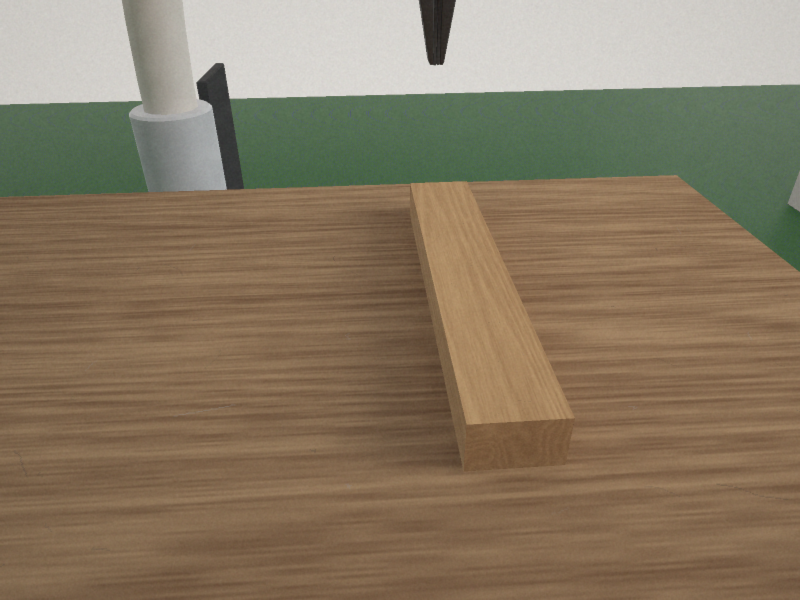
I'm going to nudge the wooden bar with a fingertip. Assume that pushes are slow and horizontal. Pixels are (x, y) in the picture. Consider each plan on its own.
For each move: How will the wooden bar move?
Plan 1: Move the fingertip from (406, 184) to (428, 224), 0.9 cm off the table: It slides along with almost no turn.
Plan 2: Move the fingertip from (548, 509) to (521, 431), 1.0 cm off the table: It slides along with almost no turn.
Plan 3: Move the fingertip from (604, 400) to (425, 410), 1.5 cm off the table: It slides, and turns clockwise by about 20° (seen from above).
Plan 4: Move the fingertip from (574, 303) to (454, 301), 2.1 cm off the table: It slides, and turns clockwise by about 15° (seen from above).
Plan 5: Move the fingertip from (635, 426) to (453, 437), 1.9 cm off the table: It slides, and turns clockwise by about 15° (seen from above).
